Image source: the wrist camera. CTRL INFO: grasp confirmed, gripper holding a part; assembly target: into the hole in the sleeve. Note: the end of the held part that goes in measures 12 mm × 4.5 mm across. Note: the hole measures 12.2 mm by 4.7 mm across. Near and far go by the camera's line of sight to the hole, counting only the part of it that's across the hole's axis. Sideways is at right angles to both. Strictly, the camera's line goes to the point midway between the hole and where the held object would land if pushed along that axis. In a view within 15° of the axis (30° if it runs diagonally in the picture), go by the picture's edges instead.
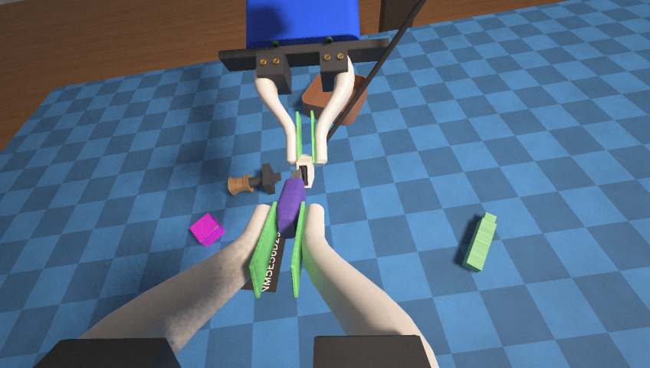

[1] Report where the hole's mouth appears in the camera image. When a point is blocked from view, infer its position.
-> (303, 175)
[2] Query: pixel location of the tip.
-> (298, 180)
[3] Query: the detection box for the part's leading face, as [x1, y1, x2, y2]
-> [292, 169, 303, 190]
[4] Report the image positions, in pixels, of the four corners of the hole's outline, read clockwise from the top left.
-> (298, 165), (307, 165), (308, 185), (300, 186)
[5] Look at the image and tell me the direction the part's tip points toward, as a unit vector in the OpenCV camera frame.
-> [-0.01, -0.44, 0.90]
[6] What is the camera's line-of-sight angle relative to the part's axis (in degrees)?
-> 26 deg
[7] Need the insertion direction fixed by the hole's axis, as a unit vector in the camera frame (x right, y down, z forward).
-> [0.05, -0.33, 0.94]
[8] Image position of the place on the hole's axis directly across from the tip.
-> (300, 181)
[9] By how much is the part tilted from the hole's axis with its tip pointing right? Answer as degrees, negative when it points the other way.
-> -6
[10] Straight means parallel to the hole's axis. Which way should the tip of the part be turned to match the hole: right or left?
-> Right
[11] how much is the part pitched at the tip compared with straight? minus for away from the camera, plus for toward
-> +5°
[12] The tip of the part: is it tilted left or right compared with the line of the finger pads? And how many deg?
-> 0 deg
